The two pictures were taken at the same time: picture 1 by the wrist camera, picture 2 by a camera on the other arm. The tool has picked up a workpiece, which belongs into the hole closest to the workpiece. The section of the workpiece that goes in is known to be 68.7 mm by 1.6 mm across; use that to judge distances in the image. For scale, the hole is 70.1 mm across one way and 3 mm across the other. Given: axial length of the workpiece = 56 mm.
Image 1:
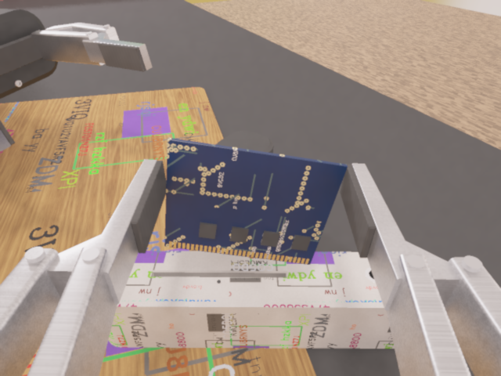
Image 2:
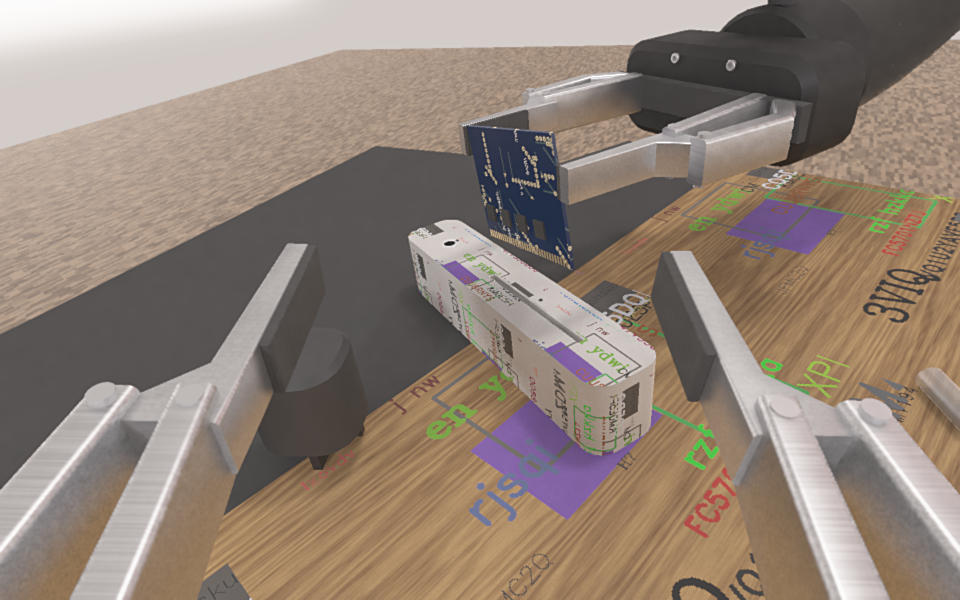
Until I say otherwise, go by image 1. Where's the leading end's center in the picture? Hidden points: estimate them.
[238, 254]
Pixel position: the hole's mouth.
[219, 274]
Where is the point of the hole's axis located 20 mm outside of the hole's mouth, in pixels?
[217, 247]
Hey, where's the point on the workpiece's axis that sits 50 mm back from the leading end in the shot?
[256, 165]
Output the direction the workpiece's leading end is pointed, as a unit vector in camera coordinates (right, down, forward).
[-0.16, 0.80, 0.58]
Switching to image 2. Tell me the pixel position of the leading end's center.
[527, 250]
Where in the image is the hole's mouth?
[532, 304]
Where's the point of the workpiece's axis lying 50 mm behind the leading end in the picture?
[507, 142]
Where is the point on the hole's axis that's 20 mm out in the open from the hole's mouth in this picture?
[529, 267]
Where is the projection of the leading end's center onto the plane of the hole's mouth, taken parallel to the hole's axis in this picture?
[530, 290]
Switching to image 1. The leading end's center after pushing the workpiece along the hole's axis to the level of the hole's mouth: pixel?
[239, 284]
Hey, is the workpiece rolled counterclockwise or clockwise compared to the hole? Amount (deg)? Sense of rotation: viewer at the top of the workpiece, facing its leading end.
Clockwise, 1°
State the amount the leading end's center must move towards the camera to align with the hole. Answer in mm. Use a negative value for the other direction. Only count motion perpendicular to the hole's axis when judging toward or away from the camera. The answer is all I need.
-7
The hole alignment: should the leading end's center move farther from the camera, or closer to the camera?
Farther
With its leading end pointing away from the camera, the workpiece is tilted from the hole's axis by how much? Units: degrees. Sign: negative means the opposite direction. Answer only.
-1
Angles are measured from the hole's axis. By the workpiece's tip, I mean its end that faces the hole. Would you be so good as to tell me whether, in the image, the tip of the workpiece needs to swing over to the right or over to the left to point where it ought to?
It needs to swing 9° over to the right.
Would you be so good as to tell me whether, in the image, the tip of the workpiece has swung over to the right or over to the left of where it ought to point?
It has swung 9° over to the left.
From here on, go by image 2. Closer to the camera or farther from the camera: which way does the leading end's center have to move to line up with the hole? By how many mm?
Closer, 12 mm
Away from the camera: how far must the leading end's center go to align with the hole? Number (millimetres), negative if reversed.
-12
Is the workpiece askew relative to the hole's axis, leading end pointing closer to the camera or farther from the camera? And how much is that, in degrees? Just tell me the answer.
Closer, 6°
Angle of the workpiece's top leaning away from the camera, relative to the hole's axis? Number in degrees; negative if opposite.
6
